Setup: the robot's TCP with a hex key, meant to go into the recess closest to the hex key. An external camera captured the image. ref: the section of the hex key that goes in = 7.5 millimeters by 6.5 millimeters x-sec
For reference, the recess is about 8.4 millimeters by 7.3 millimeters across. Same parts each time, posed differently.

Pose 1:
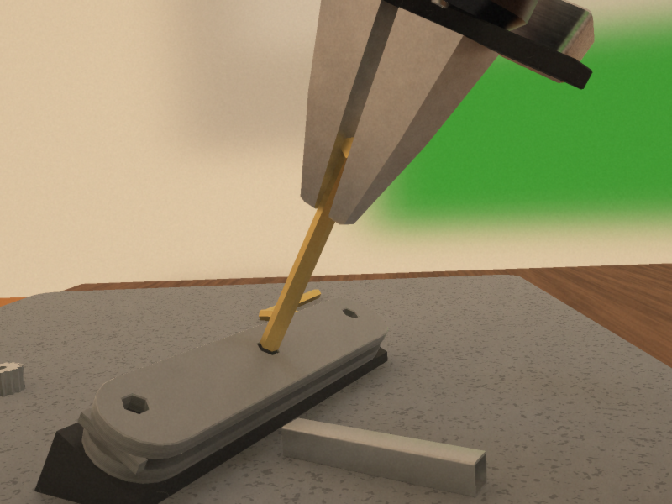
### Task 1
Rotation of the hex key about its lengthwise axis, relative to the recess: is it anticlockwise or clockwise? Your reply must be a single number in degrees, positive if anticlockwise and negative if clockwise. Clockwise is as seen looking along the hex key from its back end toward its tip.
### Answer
-4

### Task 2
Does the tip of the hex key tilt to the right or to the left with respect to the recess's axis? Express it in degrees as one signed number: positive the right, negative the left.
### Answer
0

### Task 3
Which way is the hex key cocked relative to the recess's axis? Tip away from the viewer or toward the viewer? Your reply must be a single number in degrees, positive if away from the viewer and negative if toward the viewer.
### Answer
0

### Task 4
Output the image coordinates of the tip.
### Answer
[268, 346]

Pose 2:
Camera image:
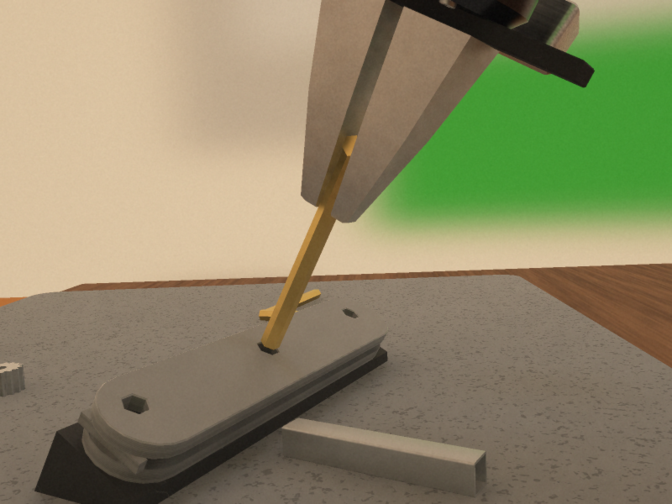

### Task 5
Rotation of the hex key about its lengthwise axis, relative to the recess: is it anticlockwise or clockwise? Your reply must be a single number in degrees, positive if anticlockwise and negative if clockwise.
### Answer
0

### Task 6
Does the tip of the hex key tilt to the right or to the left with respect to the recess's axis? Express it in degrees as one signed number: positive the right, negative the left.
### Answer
0

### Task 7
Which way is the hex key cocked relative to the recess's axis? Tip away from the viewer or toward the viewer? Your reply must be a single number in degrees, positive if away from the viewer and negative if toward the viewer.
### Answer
0

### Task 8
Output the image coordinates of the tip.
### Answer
[269, 344]

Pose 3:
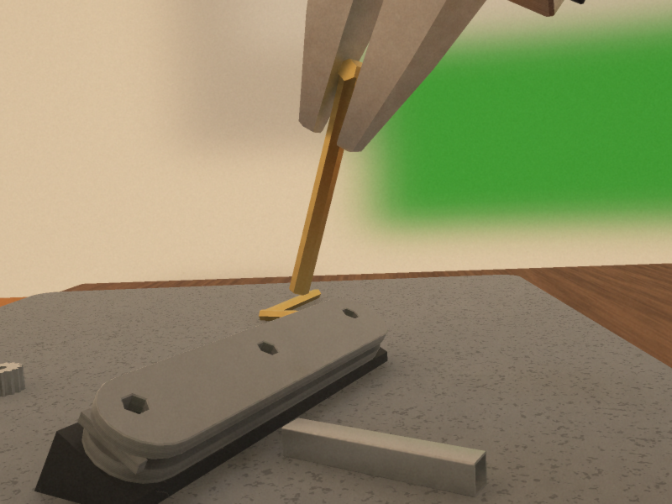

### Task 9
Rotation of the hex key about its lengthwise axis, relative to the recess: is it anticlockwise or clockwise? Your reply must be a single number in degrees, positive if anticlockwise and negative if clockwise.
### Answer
-1

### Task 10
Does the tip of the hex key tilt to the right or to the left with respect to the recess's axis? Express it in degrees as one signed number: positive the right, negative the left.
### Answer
+10

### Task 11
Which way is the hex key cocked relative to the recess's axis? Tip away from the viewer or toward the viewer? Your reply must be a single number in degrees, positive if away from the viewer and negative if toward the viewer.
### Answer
-5

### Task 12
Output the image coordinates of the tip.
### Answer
[298, 292]

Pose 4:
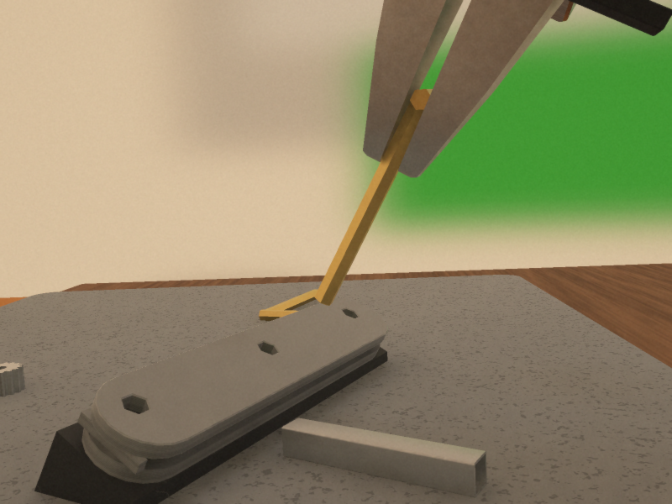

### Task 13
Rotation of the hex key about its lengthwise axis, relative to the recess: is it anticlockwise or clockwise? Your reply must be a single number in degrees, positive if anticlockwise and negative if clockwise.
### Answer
+13

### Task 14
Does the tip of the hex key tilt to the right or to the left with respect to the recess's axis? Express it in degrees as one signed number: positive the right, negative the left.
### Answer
-2

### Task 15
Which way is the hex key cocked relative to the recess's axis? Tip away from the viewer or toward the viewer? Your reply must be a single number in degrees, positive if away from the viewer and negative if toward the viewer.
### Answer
+1

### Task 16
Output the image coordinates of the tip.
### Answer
[323, 300]

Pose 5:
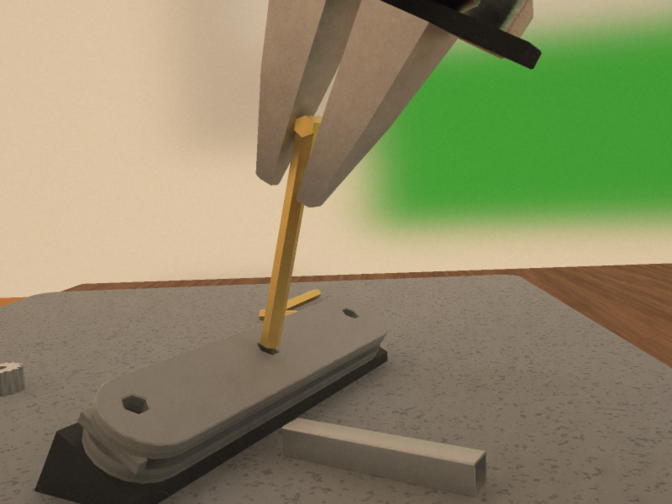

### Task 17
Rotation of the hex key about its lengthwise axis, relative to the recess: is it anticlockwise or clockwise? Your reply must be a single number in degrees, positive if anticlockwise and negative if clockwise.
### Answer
+13

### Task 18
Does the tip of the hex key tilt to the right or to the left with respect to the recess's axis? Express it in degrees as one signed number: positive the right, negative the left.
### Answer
+13

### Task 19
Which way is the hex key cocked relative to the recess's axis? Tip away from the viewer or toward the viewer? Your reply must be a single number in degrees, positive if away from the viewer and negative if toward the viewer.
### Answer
-6

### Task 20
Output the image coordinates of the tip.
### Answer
[269, 345]

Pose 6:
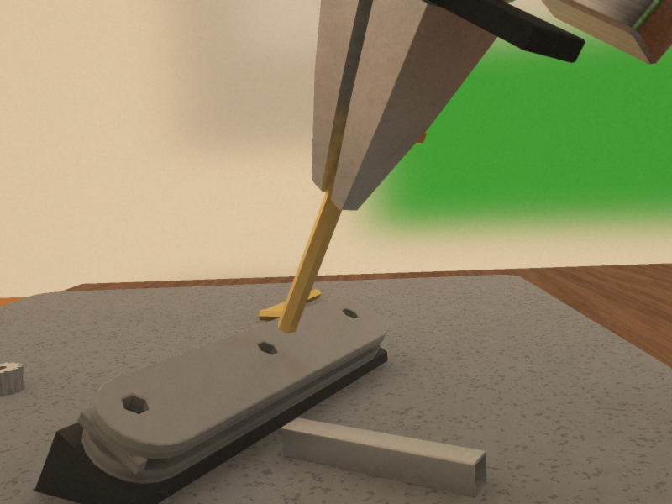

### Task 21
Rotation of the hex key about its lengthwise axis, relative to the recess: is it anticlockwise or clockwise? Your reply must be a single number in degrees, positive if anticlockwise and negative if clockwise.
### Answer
-17

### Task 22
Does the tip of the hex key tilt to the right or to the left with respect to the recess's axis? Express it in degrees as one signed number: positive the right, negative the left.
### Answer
+3

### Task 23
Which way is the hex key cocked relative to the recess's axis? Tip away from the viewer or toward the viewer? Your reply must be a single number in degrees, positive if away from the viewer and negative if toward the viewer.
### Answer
+8

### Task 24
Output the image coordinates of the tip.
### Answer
[286, 328]
